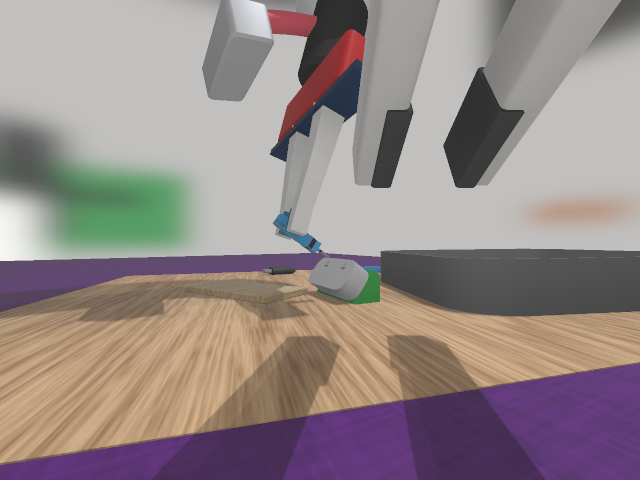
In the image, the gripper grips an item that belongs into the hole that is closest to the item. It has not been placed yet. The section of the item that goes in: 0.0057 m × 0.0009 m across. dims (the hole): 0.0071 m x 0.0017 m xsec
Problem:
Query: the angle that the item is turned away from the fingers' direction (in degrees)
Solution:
72

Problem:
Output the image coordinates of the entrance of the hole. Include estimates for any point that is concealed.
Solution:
(342, 268)

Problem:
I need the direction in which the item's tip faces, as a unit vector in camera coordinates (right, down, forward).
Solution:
[0.74, 0.57, 0.36]

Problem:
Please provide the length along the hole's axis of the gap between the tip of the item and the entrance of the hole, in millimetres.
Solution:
12

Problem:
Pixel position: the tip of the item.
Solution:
(328, 257)

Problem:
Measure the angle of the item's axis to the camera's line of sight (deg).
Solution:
66

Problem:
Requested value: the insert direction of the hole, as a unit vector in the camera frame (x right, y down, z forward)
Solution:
[0.73, 0.59, 0.35]

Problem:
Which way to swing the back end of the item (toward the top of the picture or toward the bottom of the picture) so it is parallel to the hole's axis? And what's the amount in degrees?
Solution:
1° up

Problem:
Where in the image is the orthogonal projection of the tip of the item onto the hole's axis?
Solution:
(330, 258)

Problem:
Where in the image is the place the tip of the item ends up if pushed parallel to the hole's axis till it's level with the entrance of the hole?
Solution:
(340, 267)

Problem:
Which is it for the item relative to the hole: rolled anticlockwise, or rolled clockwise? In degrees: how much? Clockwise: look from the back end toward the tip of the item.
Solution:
Unclear from this view: probably between 14° clockwise and 44° anticlockwise. I'd look again from closer, or from another side.

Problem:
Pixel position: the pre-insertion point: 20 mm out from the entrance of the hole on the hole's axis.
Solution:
(322, 251)

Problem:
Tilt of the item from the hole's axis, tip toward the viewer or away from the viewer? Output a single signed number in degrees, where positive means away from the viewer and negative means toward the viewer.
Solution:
1

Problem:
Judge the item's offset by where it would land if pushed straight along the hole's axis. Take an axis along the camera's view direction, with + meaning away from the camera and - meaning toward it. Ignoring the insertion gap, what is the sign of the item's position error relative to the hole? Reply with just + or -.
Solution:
+
